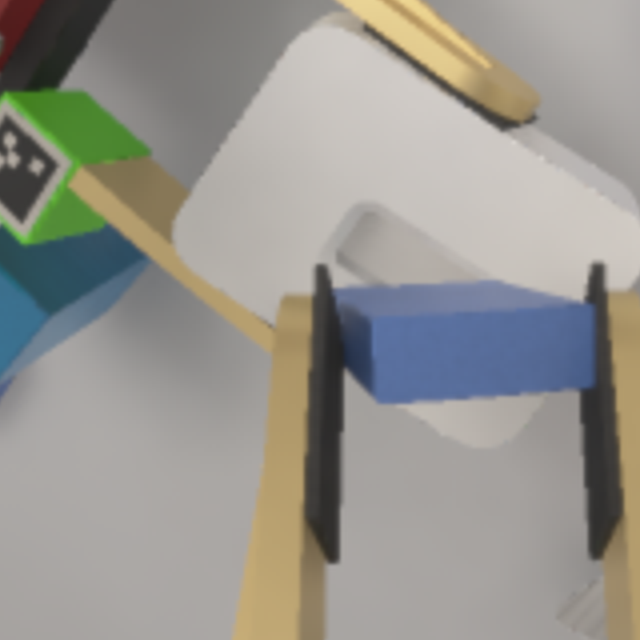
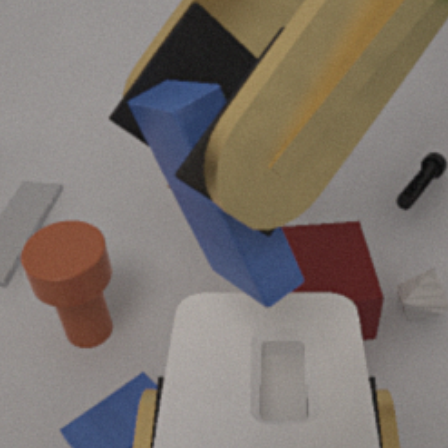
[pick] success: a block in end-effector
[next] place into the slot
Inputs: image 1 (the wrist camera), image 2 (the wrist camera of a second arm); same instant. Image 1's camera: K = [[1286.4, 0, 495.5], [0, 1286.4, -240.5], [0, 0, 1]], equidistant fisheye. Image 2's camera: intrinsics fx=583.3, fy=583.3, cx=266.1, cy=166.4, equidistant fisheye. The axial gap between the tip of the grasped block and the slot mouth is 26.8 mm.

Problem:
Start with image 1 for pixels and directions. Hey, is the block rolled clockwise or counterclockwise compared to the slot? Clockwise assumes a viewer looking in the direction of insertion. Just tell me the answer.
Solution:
counterclockwise
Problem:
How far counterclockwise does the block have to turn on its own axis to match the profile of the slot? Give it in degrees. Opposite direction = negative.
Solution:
-35
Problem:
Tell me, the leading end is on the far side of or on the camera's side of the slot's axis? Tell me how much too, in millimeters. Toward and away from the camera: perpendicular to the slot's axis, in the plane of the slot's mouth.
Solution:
camera's side, 5.3 mm
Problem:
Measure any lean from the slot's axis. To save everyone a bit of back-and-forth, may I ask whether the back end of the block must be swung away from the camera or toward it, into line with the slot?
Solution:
Away
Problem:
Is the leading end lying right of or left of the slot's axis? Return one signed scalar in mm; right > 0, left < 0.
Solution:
1.1
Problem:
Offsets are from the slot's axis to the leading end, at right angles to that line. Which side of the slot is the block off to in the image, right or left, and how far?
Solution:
Right, 1.1 mm
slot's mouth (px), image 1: [414, 281]
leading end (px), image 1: [414, 318]
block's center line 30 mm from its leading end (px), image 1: [475, 348]
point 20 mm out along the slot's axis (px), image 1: [400, 335]
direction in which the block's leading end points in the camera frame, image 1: [-0.24, 0.32, 0.91]
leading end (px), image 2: [255, 275]
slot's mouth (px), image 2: [283, 372]
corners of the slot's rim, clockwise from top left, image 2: [261, 334], [304, 334], [309, 414], [260, 415]
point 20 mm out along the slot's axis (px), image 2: [286, 301]
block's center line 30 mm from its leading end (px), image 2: [181, 121]
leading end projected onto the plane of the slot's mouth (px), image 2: [257, 375]
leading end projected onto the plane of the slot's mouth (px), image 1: [432, 248]
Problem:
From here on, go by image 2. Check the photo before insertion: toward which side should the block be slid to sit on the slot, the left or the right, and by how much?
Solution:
The right, 5.4 mm
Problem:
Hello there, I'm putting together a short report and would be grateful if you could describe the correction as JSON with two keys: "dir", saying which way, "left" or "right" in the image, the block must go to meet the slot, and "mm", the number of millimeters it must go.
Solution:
{"dir": "right", "mm": 5.4}
